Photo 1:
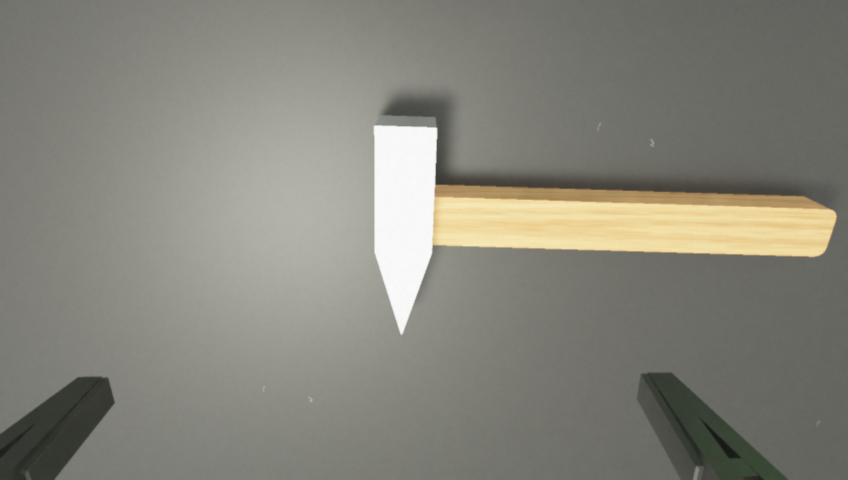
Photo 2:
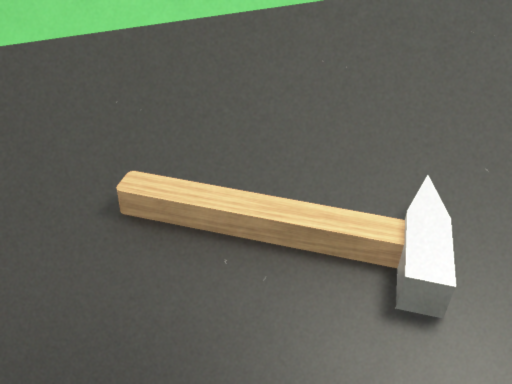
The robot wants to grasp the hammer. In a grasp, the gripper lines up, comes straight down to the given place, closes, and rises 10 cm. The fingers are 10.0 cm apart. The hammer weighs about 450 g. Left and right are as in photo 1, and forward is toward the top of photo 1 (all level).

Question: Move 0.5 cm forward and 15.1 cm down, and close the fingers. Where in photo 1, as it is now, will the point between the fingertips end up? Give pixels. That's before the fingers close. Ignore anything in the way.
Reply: (402, 162)

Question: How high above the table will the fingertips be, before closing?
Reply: 1.8 cm

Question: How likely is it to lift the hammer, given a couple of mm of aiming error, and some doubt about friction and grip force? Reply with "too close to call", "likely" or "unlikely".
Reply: likely

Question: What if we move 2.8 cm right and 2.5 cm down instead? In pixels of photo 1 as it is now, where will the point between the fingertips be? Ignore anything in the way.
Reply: (503, 319)

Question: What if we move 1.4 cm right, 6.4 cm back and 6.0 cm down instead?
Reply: (438, 433)
